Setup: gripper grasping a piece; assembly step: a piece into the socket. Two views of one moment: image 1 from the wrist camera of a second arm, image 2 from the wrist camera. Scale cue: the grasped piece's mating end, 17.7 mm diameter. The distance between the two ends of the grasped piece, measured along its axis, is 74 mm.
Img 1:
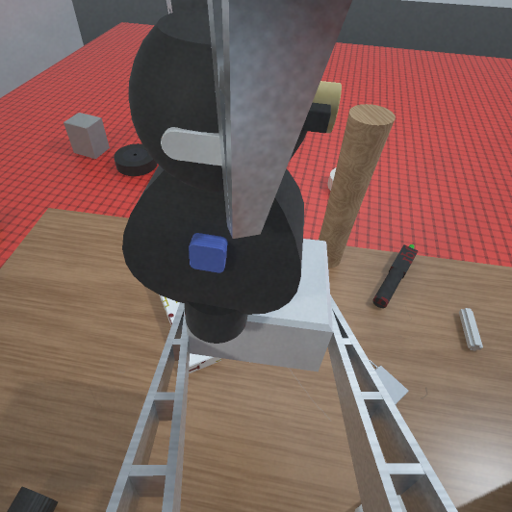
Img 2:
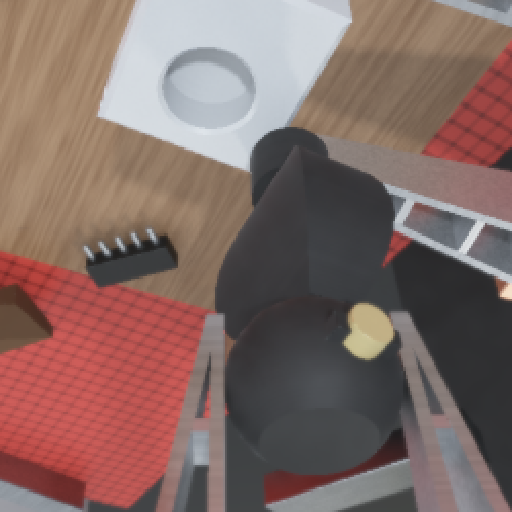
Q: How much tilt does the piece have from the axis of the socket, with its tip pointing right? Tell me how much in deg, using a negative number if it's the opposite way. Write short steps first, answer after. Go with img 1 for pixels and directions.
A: Tip at [216, 317]
50 mm back along its center line: [220, 168]
If it were straight, that would be at [214, 162]
The difference has a component of 6.6 px right
At about 5.24 px/mm, that's 6.6 / 5.24 = 1.3 mm
Its back end leans asin(1.3 / 50) = 1° that way, so its tip points left
So: -1
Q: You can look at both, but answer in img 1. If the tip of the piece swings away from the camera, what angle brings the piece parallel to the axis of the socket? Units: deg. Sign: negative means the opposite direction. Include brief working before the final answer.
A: Tip at [216, 317]
50 mm back along its center line: [220, 168]
If it were straight, that would be at [214, 162]
The difference has a component of 5.1 px closer to the camera
At about 2.73 px/mm, that's 5.1 / 2.73 = 1.9 mm
Its back end leans asin(1.9 / 50) = 2° that way, so its tip points farther from the camera
So: -2
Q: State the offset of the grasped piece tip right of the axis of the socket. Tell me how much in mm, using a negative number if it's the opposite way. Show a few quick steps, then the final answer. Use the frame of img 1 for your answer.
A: Tip at [216, 317], socket at [247, 268]
Gap along the axis ≈ 2.1 mm
Pushed straight in, it lands at [216, 321]
Its miss has a component of 29.3 px left
Scale that way ≈ 3.19 px/mm
Offset = 29.3 / 3.19 = 9.2 mm
So: -9.2
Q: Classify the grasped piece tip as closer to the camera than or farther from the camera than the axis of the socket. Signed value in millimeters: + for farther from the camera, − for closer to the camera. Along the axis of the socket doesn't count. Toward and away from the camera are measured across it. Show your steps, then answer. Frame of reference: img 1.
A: Img 1: tip at [216, 317], socket at [247, 268]
Img 2: tip at [289, 157], socket at [208, 92]
Let g be the gap along the axis, d the offset away from img 1's camera, and s the offset to the right in img 1
s ≈ -9.2 mm
In img 1 it looks -14.6 mm out along the axis: 0.69 g + 0.72 d + 0.04 s = -14.6
In img 2 it looks 19.6 mm across the axis (right is positive): -0.98 d + 0.19 s = 19.6
Solving: g = 2.1 mm, d = -21.8 mm
So: -21.8
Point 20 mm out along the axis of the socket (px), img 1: [251, 222]
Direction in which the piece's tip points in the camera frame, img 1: [-0.03, 0.69, 0.72]
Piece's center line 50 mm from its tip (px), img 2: [306, 326]
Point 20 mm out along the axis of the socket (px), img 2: [202, 148]
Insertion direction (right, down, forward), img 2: [0.02, -0.67, 0.74]
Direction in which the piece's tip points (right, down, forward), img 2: [-0.02, -0.66, 0.75]
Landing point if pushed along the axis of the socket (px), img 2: [288, 152]
